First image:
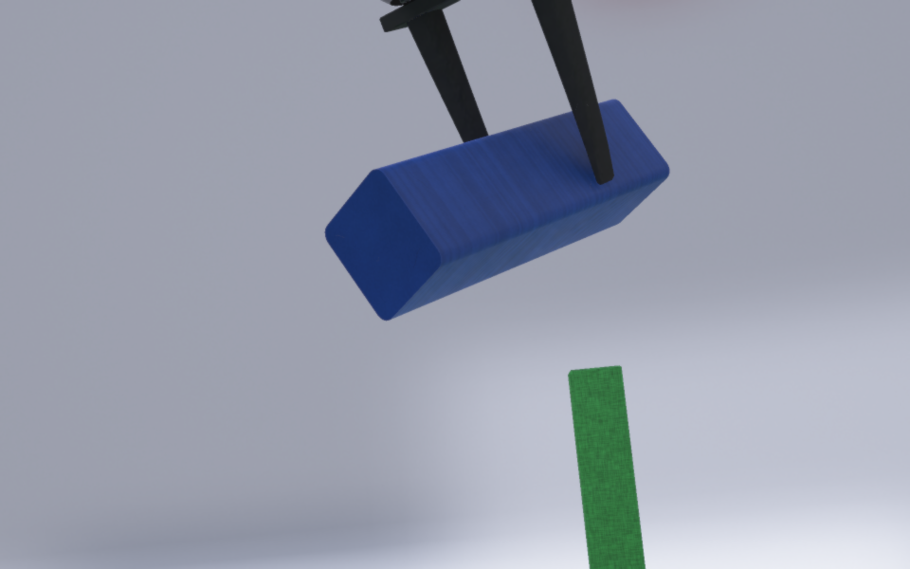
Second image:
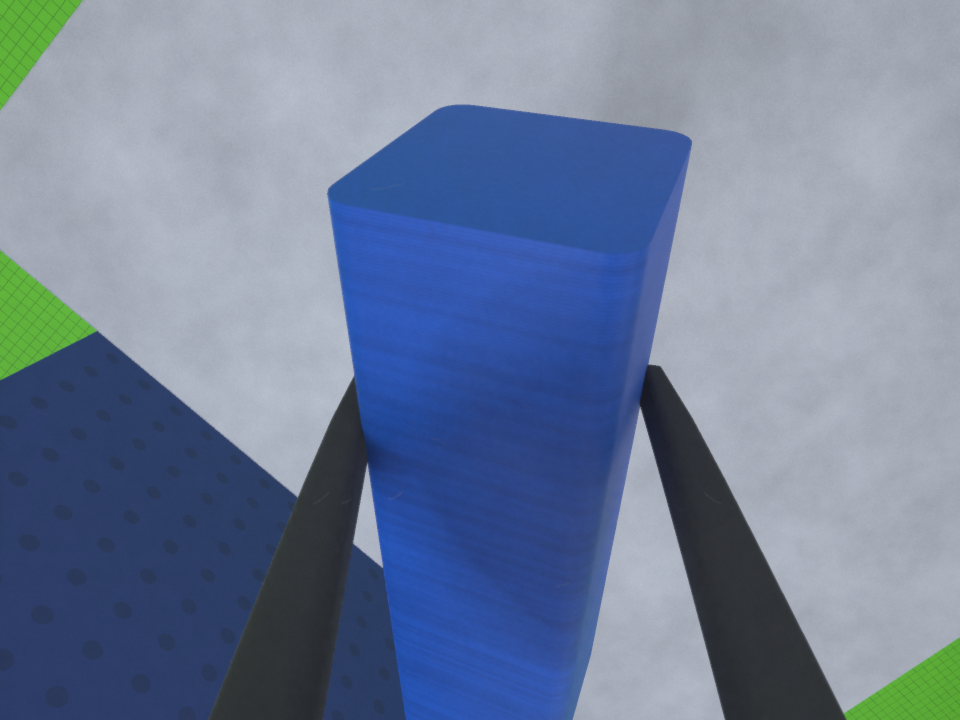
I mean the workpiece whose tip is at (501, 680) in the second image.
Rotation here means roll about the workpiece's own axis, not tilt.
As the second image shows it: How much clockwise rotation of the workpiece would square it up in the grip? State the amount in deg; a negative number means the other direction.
-22

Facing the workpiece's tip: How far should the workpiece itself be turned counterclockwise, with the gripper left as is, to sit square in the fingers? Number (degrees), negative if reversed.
-22

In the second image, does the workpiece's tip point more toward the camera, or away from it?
Away

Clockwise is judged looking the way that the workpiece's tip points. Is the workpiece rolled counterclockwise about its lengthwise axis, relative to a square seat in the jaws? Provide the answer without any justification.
No

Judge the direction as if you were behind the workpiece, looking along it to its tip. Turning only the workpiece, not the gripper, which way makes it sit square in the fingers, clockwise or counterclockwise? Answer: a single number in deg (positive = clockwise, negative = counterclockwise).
-22
